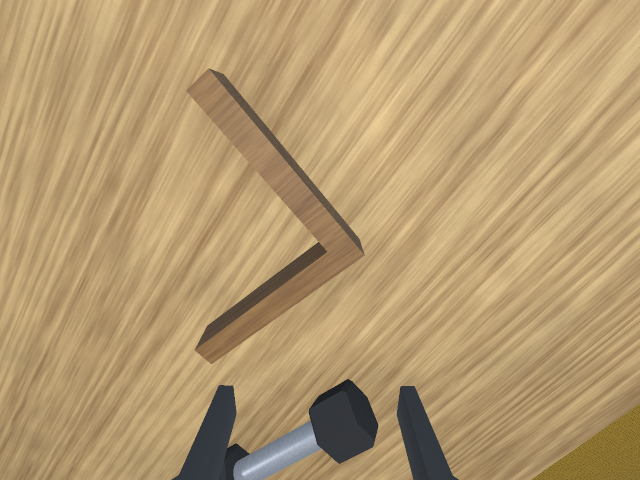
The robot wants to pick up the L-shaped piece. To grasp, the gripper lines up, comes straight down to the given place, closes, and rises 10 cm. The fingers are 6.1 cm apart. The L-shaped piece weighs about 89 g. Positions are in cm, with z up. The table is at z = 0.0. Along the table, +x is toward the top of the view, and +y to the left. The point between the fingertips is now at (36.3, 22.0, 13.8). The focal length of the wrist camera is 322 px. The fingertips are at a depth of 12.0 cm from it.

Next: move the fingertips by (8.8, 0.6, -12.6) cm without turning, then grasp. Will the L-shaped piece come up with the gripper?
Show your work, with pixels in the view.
Open fingertips: (259, 130) and (355, 131)
Their height above the table: 1.2 cm
Way in: a finger hits the L-shaped piece at (246, 145).
Answer: No
